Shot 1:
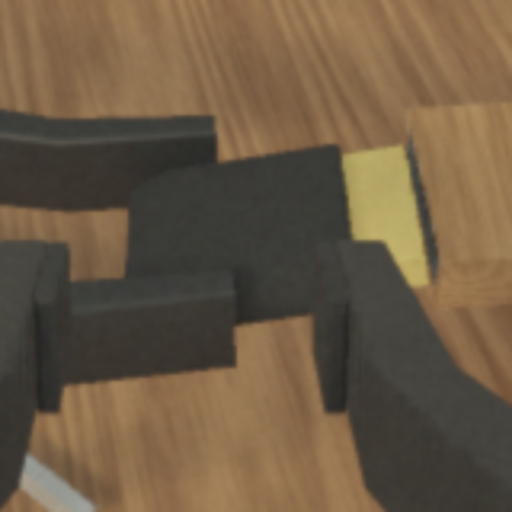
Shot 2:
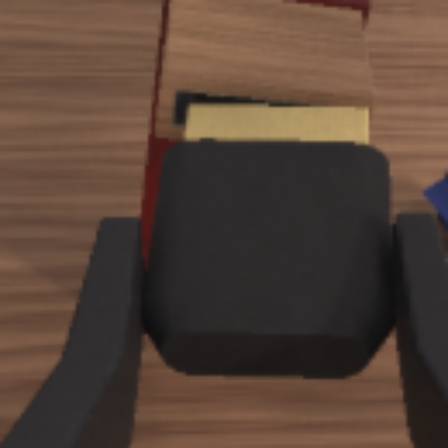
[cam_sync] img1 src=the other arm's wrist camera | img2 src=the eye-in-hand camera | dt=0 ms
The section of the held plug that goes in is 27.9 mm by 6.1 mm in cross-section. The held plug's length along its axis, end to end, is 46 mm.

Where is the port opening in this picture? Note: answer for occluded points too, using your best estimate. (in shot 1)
[422, 205]
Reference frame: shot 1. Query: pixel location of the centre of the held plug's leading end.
[416, 212]
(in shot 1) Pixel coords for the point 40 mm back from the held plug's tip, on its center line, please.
[169, 249]
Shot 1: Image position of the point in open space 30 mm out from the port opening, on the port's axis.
[234, 216]
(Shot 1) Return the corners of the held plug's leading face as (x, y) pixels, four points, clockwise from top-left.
[404, 144], [425, 256], [429, 285], [408, 172]
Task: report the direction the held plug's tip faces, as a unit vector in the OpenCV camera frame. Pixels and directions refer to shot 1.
[0.98, -0.15, -0.13]
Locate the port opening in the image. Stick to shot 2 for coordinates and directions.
[264, 118]
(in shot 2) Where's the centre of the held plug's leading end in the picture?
[278, 119]
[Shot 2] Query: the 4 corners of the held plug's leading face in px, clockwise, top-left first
[188, 103], [368, 106], [367, 135], [190, 132]
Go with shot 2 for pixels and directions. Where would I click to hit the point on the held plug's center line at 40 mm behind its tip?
[267, 320]
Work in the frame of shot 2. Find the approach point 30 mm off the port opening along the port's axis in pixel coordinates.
[265, 235]
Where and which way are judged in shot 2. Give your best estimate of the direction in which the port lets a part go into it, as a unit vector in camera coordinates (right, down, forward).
[-0.04, -0.55, 0.83]
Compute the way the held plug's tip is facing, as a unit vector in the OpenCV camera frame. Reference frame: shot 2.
[0.02, -0.68, 0.73]
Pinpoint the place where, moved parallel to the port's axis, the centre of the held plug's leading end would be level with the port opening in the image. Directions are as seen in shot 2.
[278, 115]
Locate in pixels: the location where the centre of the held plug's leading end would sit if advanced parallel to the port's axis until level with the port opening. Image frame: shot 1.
[424, 211]
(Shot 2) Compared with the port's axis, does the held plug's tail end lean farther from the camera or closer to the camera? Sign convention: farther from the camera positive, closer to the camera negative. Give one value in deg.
9
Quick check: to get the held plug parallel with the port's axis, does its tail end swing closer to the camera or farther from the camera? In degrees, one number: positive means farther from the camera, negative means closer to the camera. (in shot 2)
-9
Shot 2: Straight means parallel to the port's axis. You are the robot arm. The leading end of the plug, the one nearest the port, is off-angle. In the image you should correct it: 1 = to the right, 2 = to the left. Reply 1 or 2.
2
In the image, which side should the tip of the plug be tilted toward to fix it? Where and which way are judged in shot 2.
Left
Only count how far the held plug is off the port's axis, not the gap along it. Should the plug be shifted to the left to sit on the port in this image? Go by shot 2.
Yes
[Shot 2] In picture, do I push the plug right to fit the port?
No
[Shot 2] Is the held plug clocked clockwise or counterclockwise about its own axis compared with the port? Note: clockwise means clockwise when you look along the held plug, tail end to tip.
counterclockwise
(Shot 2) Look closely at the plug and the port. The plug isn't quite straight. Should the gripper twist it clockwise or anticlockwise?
clockwise
